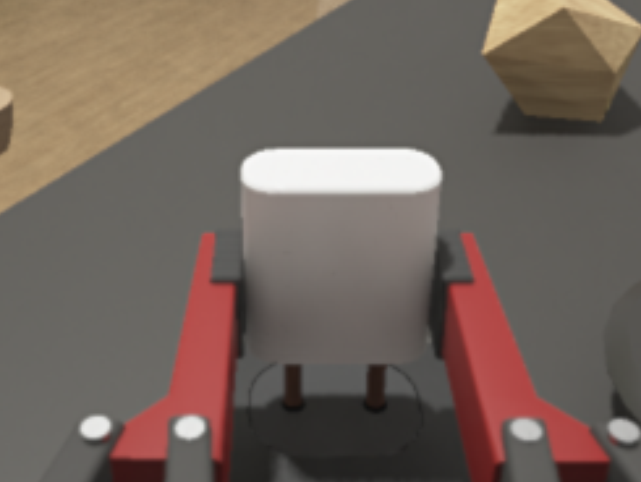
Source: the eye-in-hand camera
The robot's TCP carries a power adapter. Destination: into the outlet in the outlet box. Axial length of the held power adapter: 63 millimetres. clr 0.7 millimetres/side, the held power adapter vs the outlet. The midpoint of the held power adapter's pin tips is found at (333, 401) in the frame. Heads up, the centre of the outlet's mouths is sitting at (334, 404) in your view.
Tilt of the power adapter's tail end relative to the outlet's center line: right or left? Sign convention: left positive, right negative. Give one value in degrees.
0
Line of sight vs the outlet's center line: 46°
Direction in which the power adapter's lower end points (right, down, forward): [0.02, 0.88, 0.48]
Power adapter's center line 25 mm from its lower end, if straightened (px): (336, 316)
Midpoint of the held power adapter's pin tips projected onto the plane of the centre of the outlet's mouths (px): (333, 405)
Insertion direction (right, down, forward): [0.02, 0.88, 0.48]
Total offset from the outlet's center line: 0 mm
